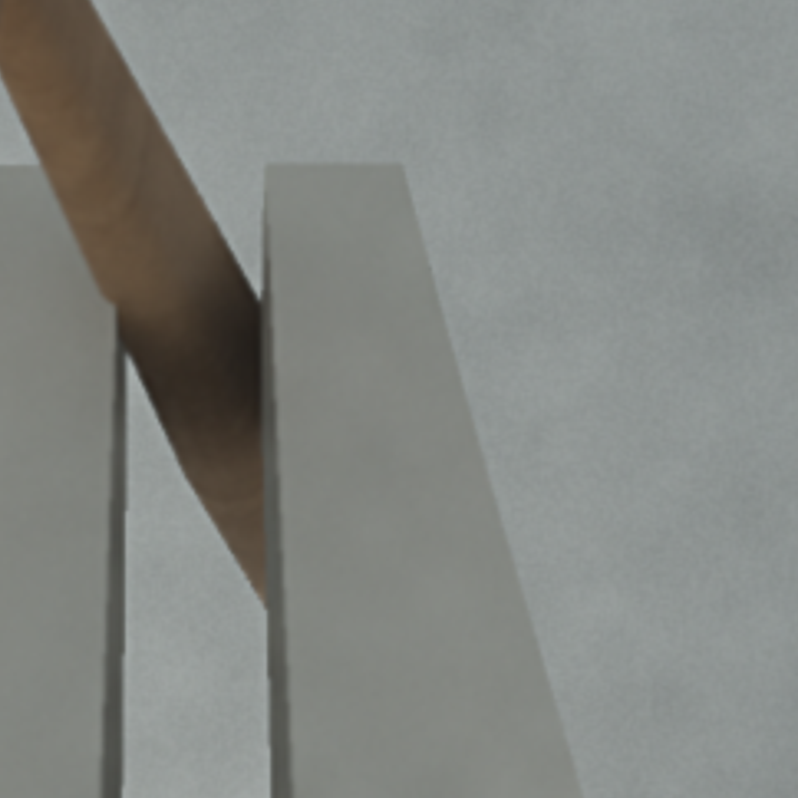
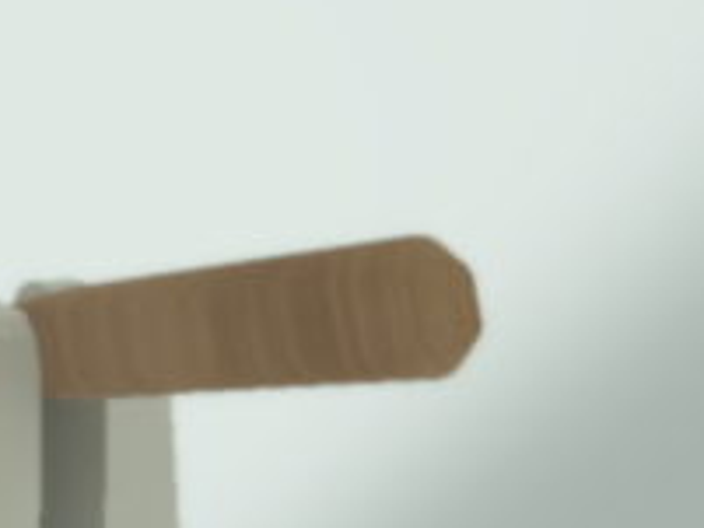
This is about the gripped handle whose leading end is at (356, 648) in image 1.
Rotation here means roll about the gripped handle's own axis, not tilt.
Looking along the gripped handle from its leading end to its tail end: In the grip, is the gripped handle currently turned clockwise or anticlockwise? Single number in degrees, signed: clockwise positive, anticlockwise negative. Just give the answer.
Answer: -8
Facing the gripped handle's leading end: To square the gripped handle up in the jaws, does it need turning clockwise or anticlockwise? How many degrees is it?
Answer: 8° clockwise
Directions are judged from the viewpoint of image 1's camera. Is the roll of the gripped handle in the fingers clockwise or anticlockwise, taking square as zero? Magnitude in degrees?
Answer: 8° clockwise
